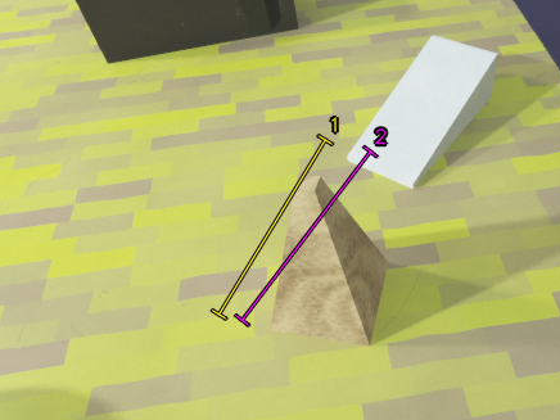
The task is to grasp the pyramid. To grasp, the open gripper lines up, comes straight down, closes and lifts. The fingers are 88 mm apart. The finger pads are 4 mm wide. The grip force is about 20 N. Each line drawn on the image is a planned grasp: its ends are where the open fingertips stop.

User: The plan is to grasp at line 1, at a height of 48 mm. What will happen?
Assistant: The fingers miss it, and close on air.
